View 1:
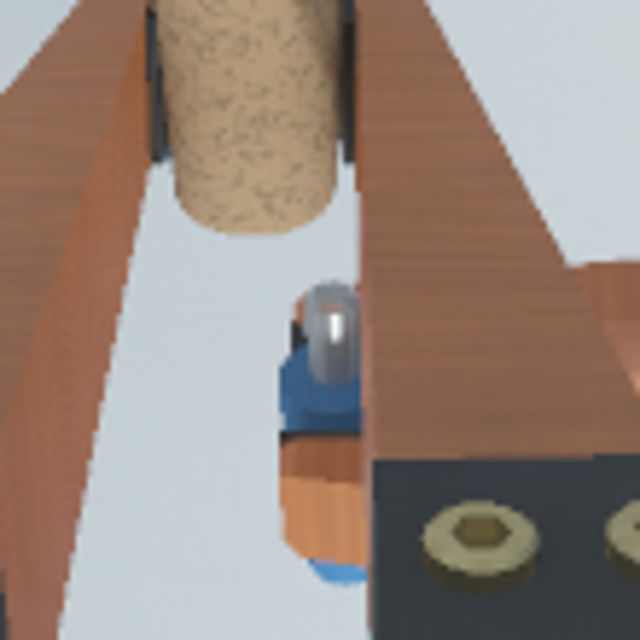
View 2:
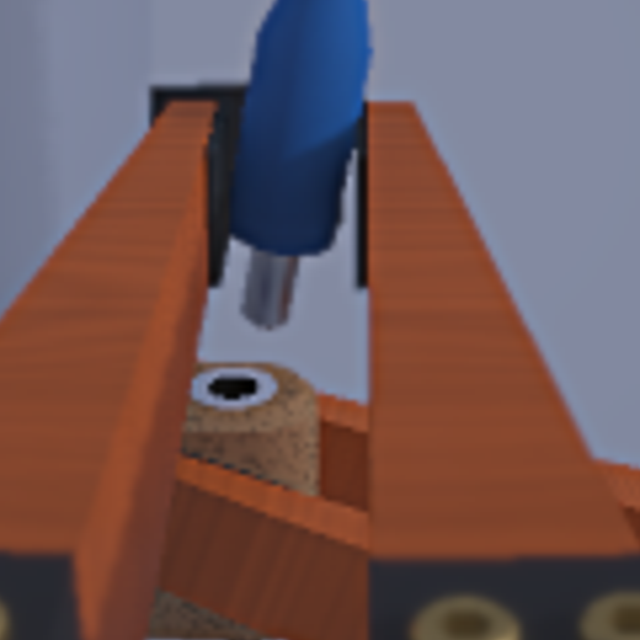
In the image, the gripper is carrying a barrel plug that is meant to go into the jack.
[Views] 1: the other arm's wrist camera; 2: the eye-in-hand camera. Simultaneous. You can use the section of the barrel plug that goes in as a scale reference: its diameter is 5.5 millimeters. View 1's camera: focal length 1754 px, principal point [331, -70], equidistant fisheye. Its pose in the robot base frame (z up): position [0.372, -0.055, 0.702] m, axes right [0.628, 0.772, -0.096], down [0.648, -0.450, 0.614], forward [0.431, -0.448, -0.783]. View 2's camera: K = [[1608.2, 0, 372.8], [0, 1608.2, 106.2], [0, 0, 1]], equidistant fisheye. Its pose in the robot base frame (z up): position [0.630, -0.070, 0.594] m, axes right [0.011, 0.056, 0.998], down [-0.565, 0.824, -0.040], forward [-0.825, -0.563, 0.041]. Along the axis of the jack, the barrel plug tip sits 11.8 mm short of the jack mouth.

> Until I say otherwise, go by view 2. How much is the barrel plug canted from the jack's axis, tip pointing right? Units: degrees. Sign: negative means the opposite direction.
-10

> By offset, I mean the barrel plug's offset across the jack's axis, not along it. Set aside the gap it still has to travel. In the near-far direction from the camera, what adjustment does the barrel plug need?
Move it farther from the camera.

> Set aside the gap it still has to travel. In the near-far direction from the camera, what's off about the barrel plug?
It's too near the camera.

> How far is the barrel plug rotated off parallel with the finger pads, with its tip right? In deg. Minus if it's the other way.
-11

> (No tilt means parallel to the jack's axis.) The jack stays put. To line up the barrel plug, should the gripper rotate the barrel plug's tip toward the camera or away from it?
Rotate the tip 3° toward the camera.

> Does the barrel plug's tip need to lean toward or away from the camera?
It needs to lean toward the camera.

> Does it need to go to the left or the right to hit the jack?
left

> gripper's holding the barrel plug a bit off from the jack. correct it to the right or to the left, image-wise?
to the left
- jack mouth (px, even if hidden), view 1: [264, 178]
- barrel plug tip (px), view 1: [331, 292]
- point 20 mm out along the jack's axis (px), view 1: [273, 311]
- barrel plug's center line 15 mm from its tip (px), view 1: [337, 403]
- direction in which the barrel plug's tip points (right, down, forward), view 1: [-0.04, -0.90, -0.43]
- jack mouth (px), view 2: [232, 387]
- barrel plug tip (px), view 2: [263, 320]
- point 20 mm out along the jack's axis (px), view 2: [227, 229]
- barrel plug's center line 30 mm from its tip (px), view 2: [310, 66]
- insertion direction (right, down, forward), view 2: [0.00, 0.95, 0.30]
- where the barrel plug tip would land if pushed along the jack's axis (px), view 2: [266, 414]
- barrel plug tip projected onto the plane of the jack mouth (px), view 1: [329, 210]

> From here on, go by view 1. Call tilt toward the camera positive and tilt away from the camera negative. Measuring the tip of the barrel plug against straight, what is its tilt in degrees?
-11°

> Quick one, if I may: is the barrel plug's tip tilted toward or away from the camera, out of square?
Away
